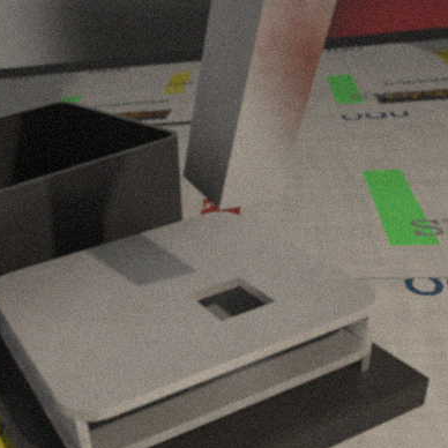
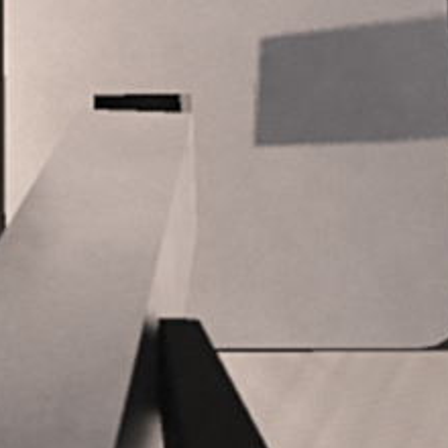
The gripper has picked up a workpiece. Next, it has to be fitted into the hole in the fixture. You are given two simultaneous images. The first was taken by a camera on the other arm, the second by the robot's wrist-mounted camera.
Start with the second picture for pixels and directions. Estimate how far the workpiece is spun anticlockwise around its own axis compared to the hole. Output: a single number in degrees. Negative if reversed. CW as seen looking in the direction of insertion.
0.0
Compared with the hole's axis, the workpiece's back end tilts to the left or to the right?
Left
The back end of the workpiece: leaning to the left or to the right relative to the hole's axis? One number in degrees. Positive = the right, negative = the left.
-11.3
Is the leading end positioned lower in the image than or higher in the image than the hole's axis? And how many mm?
Higher, 2.7 mm
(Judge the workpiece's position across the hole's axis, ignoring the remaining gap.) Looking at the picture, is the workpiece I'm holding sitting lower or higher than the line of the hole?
higher
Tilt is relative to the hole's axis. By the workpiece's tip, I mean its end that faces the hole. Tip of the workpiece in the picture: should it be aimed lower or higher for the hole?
lower
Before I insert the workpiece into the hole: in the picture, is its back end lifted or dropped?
Dropped
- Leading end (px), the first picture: (230, 187)
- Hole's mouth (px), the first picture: (231, 297)
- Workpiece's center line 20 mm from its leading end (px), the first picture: (246, 117)
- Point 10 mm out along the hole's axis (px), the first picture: (230, 270)
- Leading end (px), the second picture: (136, 169)
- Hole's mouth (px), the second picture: (143, 144)
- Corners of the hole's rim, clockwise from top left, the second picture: (93, 94), (191, 93), (194, 195), (95, 196)
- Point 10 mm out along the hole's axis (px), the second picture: (148, 153)
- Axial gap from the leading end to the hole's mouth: 39.1 mm
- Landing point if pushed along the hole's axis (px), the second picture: (121, 131)
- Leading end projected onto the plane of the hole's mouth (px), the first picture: (232, 306)
